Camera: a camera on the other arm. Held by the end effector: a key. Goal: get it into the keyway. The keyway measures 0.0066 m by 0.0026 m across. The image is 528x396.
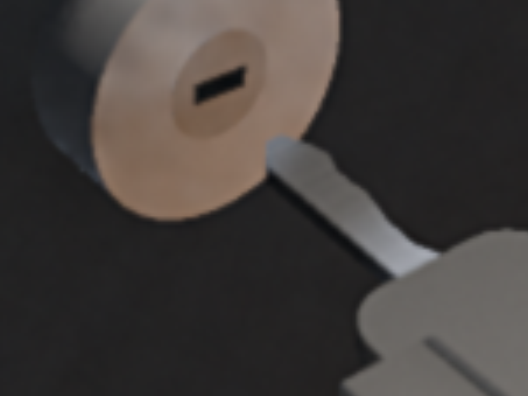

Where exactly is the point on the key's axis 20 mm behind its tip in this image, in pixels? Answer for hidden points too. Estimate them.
[401, 254]
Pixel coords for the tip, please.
[273, 146]
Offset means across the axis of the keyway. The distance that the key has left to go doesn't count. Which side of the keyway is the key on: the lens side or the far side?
the far side
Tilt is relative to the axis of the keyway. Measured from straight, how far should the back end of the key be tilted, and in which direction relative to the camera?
2°, toward the camera
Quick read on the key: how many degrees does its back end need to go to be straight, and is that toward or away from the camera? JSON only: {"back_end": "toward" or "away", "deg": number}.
{"back_end": "toward", "deg": 2}
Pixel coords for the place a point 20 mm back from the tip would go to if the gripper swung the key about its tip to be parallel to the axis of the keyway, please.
[401, 247]
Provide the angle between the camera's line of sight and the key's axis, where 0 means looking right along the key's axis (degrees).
53
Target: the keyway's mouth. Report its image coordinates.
[219, 85]
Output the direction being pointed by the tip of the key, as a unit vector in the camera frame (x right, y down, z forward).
[-0.57, -0.62, 0.55]
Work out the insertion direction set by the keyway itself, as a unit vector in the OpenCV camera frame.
[-0.56, -0.58, 0.59]
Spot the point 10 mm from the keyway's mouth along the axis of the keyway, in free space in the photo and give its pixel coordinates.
[278, 130]
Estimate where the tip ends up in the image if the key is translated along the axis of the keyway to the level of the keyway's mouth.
[220, 105]
